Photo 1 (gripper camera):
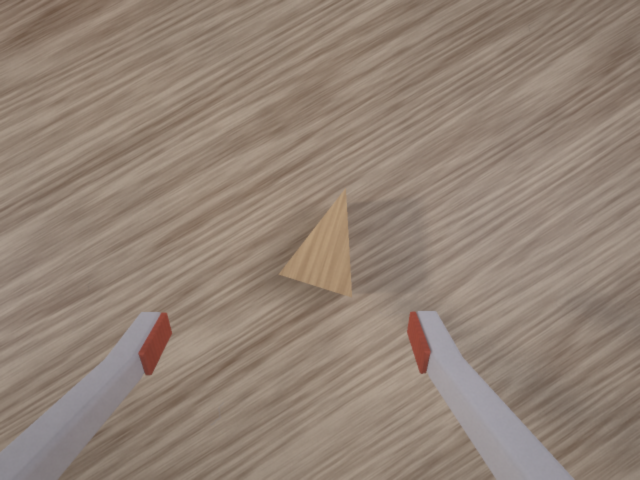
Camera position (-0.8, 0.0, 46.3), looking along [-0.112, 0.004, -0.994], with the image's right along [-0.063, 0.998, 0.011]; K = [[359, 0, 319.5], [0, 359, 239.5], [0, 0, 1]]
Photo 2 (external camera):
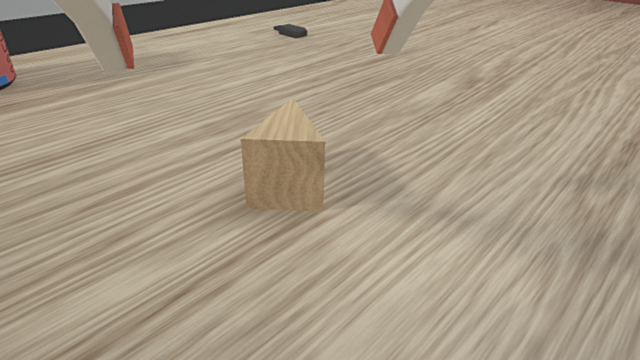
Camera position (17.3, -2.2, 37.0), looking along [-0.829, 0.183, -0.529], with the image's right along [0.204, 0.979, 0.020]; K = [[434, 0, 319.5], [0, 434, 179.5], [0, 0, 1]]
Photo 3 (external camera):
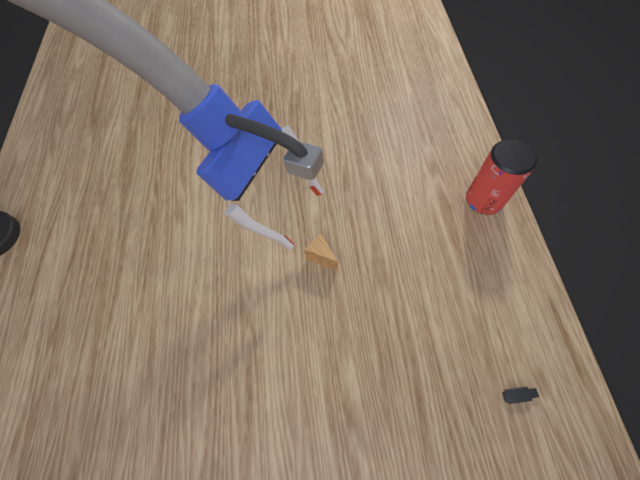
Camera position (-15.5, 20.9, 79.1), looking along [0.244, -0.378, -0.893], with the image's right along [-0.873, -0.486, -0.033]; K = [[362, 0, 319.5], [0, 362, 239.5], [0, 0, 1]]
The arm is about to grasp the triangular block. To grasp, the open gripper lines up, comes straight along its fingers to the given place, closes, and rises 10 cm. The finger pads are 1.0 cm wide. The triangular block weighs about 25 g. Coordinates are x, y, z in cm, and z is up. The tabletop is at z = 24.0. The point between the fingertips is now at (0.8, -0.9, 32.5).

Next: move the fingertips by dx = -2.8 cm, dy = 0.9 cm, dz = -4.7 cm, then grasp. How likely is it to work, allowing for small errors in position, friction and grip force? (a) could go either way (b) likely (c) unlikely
a

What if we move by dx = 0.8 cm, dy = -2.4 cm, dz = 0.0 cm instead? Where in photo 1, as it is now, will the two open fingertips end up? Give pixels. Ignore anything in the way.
(104, 341) and (344, 339)

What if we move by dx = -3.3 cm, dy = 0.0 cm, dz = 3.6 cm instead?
(132, 220) and (443, 219)
